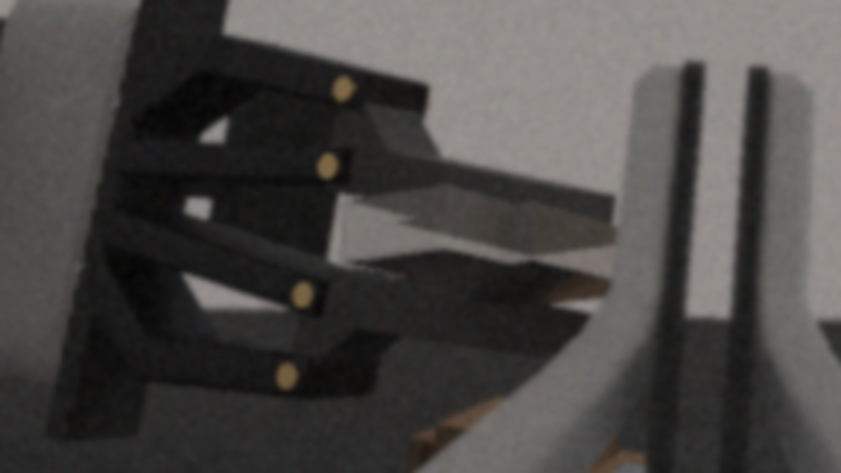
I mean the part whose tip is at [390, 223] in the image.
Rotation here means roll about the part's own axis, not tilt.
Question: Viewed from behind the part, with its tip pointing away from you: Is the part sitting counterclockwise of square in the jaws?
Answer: No
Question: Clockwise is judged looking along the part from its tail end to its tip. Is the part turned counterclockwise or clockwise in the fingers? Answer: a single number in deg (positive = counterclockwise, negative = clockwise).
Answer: -15
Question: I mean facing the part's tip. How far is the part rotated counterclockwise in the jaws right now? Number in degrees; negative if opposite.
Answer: 15
